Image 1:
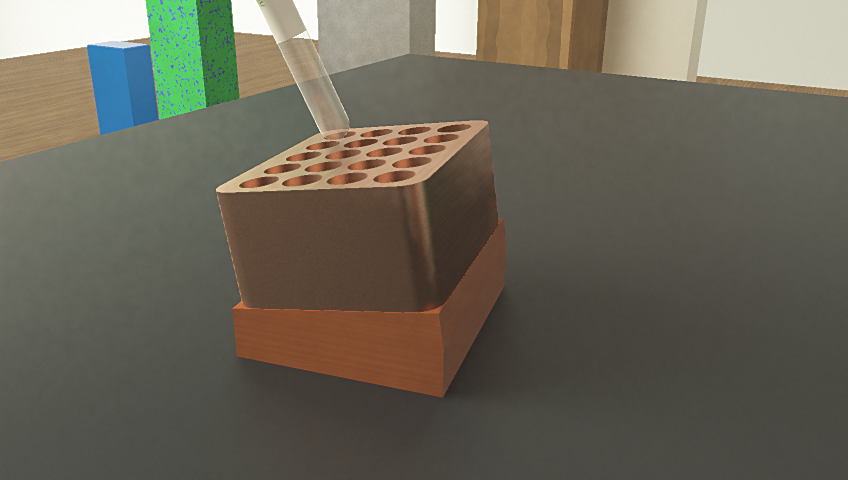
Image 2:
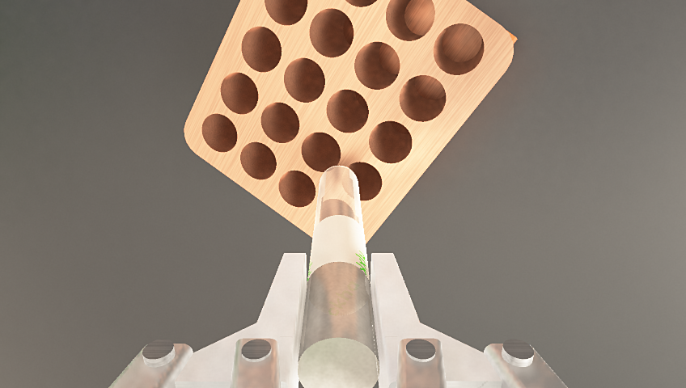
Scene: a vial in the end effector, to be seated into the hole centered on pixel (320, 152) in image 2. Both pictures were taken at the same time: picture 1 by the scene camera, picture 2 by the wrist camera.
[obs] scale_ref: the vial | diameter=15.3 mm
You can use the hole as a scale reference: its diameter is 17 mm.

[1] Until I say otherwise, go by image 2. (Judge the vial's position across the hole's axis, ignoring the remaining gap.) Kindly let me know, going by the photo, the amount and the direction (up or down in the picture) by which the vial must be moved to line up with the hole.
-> Up, 9.8 mm
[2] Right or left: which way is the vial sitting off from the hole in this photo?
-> right
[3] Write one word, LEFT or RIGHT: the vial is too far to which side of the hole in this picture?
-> RIGHT
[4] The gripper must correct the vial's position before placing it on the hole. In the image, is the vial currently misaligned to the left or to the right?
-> To the right
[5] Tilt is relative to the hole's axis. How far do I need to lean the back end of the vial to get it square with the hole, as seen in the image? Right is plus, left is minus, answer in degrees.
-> -15.7°
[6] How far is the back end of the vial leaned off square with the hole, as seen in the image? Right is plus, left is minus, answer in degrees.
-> 15.7°
